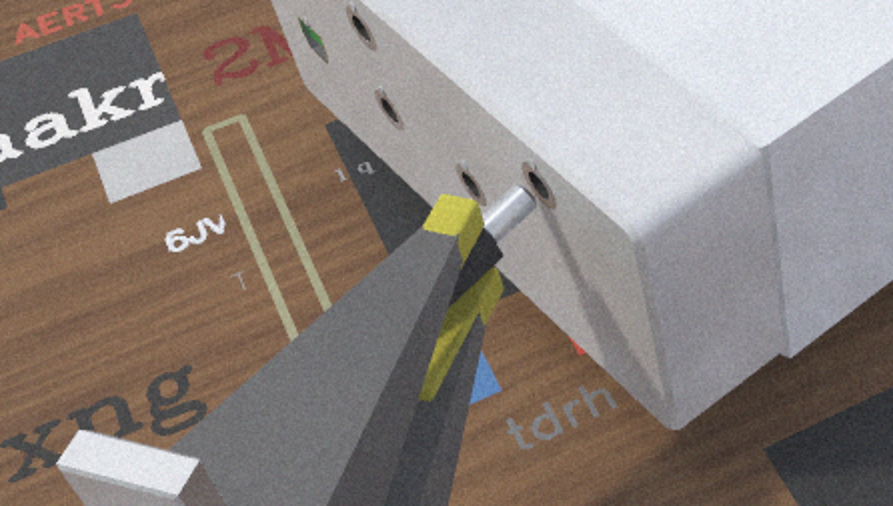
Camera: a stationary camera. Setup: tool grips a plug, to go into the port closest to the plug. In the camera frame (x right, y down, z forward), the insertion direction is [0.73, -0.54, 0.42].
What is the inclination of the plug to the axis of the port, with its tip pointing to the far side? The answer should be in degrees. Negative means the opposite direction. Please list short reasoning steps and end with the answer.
If it were straight, the plug would be seen about 73° from end-on
It's seen about 78° from end-on
Its tail end leans 78 - 73 = 5° to the far side, so its tip points to the near side
=> -5

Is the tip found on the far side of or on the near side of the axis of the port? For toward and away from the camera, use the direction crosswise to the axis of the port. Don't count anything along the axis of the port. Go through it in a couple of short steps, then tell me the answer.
Tip at [528, 193], port at [539, 185]
Gap along the axis ≈ 1.7 mm
Pushed straight in, it lands at [536, 187]
Its miss has a component of 3.6 px to the far side
Scale that way ≈ 1.73 px/mm
Offset = 3.6 / 1.73 = 2.1 mm
=> far side

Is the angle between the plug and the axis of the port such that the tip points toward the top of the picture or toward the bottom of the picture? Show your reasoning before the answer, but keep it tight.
Tip at [528, 193]
10 mm back along its center line: [486, 231]
If it were straight, that would be at [481, 223]
The difference has a component of 9.6 px toward the bottom of the picture
At about 5.84 px/mm, that's 9.6 / 5.84 = 1.6 mm
Its tail end leans asin(1.6 / 10) = 9° that way, so its tip points toward the top of the picture
=> up
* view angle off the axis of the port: 73 deg
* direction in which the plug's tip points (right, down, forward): [0.66, -0.68, 0.31]
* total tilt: 11 deg
